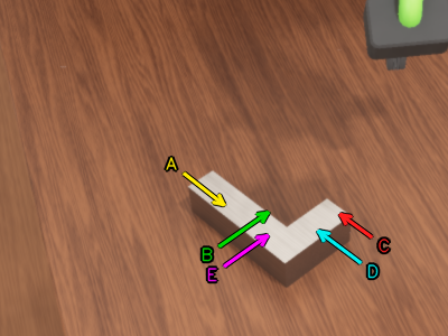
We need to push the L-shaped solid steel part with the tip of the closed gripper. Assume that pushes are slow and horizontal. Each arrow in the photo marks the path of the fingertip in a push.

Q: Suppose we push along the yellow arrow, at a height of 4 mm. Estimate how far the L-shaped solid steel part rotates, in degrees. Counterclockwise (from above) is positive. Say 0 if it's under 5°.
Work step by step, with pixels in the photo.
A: The push goes from (184, 173) to (223, 204).
In the photo, it goes mostly right.
The center of mass is at (267, 229). Projected to the push's height, it's at (268, 238).
The push's line passes through the center of mass.
Pushing right, through the center of mass, slides it with almost no turn.
Answer: 0
